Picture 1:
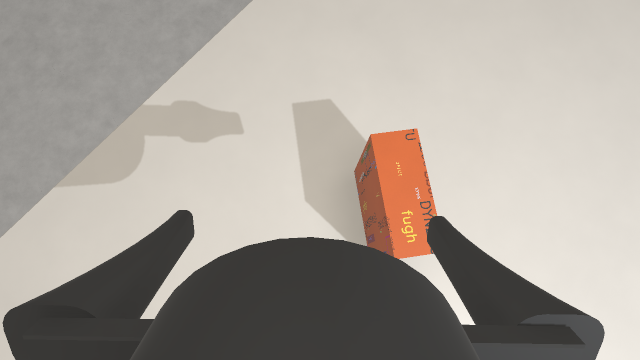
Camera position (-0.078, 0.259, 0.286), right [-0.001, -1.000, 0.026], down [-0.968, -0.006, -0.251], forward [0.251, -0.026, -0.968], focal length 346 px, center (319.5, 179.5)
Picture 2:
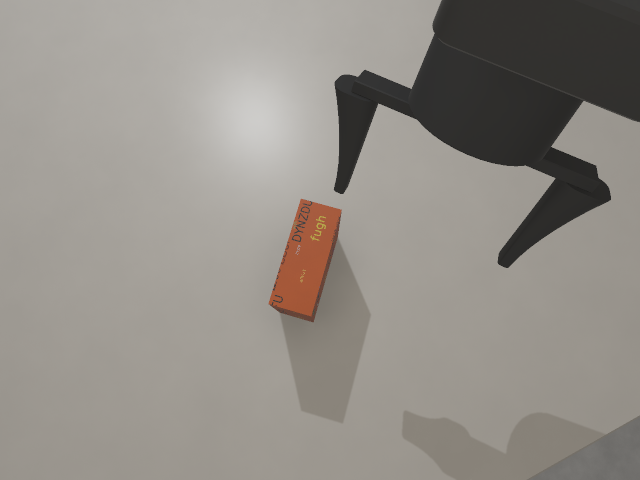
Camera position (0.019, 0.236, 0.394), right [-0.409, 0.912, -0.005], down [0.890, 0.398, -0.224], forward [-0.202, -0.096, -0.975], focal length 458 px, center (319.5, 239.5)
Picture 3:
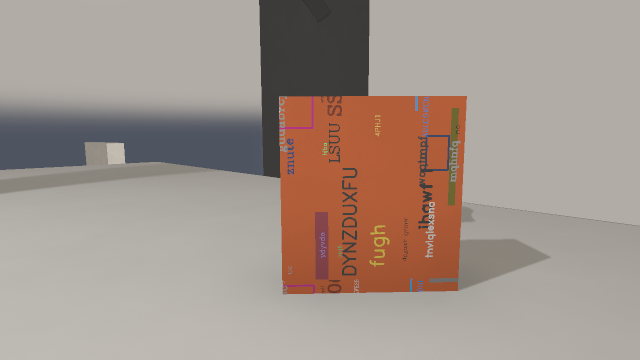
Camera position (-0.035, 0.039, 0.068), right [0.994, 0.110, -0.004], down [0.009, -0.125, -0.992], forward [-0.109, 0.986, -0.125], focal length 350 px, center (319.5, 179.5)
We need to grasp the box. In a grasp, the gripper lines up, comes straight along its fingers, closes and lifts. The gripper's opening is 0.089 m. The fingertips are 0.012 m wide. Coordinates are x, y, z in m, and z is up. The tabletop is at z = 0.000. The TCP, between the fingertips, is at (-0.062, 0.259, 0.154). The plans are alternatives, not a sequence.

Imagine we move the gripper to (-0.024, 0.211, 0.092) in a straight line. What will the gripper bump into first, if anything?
Nothing

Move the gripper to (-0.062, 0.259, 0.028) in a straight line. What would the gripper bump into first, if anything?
The box

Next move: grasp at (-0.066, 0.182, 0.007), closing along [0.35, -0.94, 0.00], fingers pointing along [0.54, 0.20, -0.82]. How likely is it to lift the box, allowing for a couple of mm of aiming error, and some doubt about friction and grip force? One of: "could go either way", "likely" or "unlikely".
could go either way

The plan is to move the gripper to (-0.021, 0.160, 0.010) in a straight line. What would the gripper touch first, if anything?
The box

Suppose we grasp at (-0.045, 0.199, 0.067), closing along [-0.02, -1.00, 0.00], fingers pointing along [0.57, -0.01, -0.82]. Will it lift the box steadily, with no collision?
Yes.

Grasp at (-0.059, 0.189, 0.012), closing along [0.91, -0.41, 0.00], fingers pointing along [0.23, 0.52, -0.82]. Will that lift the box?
No

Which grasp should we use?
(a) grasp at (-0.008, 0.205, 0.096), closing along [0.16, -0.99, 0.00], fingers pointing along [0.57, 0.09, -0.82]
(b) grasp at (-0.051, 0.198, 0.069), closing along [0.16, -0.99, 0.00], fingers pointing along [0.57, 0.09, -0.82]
(b)

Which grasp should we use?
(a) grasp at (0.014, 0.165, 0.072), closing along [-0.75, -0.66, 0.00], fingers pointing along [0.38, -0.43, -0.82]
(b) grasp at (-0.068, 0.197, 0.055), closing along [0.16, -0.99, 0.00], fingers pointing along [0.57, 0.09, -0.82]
(b)
